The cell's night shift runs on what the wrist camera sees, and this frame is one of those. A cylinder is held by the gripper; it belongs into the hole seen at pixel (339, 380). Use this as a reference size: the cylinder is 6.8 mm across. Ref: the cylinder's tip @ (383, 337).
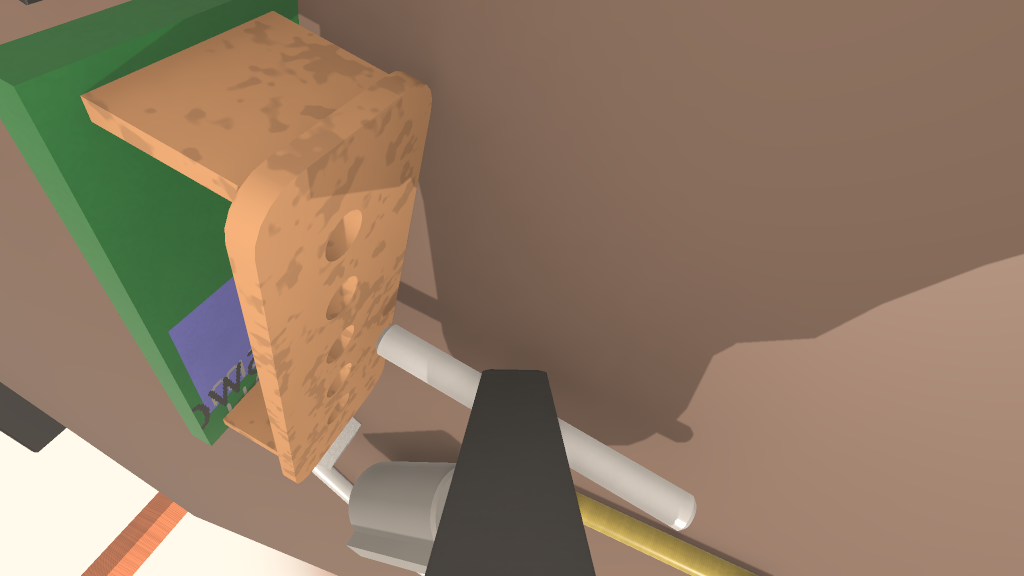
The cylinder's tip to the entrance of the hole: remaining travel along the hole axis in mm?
2.7 mm

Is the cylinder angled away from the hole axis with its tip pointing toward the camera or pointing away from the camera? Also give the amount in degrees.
away, 5°

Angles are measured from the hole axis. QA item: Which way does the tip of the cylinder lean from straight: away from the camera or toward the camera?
The tip leans 5° away from the camera.

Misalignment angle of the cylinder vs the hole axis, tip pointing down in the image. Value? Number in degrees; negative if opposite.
0

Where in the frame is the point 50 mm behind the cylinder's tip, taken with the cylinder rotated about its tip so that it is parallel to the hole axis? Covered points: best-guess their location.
(605, 465)

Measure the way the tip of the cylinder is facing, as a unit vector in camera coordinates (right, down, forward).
[-0.87, -0.47, 0.14]

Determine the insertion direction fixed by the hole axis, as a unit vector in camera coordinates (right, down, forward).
[-0.87, -0.49, 0.05]

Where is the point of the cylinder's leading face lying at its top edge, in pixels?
(390, 326)

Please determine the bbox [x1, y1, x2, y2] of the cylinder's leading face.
[376, 326, 391, 348]

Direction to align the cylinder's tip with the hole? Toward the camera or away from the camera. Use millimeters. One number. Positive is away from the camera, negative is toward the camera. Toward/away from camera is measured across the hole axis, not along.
-0.1
